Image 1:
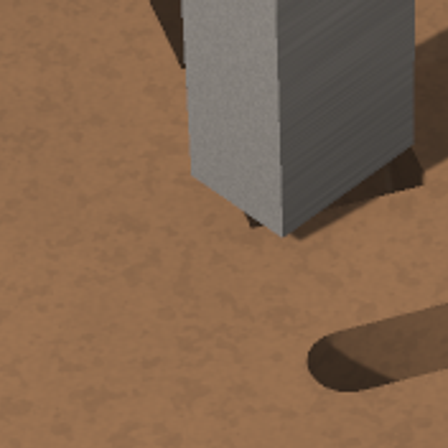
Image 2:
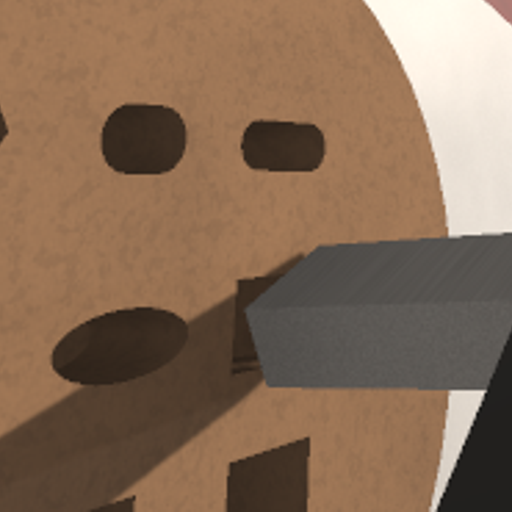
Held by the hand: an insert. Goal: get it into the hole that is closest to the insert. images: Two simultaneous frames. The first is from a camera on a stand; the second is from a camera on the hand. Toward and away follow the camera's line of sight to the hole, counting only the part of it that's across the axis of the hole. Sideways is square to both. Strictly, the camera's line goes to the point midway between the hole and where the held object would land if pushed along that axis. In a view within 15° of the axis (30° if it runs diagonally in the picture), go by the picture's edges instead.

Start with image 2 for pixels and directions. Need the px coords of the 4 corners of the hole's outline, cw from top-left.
x=236, y=279, x=317, y=270, x=315, y=355, x=230, y=375
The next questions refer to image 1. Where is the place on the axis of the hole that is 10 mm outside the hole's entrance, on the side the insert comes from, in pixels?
x=318, y=86
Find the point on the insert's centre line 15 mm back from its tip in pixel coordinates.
x=300, y=42
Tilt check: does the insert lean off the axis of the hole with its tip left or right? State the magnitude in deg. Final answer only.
0 deg
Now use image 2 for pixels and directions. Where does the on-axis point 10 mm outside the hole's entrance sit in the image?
x=327, y=317
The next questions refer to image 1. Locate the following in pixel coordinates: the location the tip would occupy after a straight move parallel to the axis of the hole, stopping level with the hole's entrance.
x=303, y=172
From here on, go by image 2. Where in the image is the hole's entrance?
x=277, y=319
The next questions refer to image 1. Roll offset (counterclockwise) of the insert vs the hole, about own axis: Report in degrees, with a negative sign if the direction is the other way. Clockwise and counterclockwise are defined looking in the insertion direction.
26
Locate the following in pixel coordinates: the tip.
x=302, y=159
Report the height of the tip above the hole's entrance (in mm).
1.7 mm
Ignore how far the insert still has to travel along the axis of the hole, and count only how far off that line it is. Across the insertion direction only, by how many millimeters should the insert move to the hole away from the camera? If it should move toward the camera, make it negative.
+1.2 mm
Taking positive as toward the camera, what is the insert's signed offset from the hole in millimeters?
+1.2 mm
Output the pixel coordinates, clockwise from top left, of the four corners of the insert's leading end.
x=191, y=175, x=322, y=84, x=413, y=144, x=282, y=238
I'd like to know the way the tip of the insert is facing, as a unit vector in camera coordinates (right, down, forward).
[0.02, 0.64, 0.77]
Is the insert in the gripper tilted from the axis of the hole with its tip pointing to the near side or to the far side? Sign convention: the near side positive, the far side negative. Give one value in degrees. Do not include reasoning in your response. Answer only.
0
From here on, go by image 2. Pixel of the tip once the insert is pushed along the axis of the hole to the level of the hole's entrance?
x=286, y=312
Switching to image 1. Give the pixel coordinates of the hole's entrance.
x=319, y=163
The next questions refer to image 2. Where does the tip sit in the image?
x=294, y=312
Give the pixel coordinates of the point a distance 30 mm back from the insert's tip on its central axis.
x=452, y=307
